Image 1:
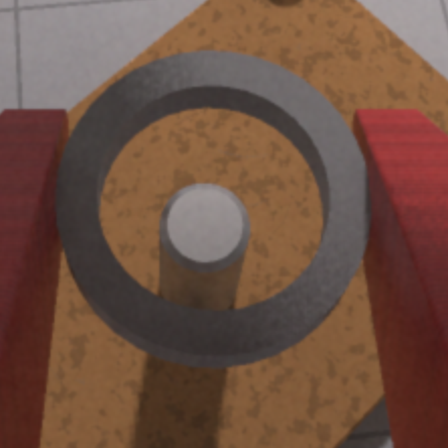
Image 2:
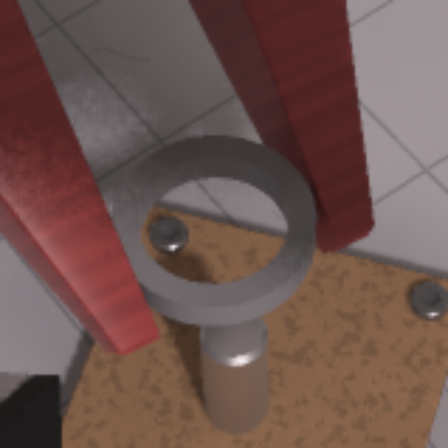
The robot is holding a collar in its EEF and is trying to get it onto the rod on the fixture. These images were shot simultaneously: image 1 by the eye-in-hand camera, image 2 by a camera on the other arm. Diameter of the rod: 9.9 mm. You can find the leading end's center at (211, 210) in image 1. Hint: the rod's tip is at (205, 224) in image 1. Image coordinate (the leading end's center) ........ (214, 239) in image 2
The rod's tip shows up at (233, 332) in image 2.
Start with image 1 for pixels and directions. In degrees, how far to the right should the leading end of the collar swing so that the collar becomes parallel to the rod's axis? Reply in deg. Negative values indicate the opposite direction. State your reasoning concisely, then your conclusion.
Leading end at (211, 210)
10 mm back along its center line: (216, 172)
If it were straight, that would be at (216, 172)
The difference has a component of 0.0 px to the left
At about 12.0 px/mm, that's 0.0 / 12.0 = 0.0 mm
Its top leans asin(0.0 / 10) = 0° that way
=> 0
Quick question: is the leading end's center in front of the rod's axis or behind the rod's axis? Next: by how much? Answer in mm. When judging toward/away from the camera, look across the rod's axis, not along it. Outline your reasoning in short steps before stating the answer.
Image 1: leading end at (211, 210), rod at (205, 224)
Image 2: leading end at (214, 239), rod at (233, 332)
Let g be the gap along the axis, d the offset away from image 1's camera, and s the offset to the right in image 1
s ≈ 0.5 mm
In image 1 it looks 1.3 mm out along the axis: 0.31 g + 0.95 d - 0.01 s = 1.3
In image 2 it looks 12.8 mm out along the axis: 0.49 g - 0.81 d - 0.31 s = 12.8
Solving: g = 18.6 mm, d = -4.7 mm
=> in front, 4.7 mm
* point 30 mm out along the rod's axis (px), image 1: (217, 113)
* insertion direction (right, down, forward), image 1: [-0.02, 0.51, 0.86]
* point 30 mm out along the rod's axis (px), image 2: (229, 218)
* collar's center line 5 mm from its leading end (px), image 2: (213, 219)
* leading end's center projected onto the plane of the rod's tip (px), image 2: (218, 308)
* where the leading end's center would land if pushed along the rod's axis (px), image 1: (204, 267)
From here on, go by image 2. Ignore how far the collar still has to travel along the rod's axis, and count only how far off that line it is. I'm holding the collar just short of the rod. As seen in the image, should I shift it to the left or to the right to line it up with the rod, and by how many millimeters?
To the right, 2.1 mm
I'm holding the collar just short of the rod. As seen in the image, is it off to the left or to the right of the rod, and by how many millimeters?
To the left, 2.1 mm
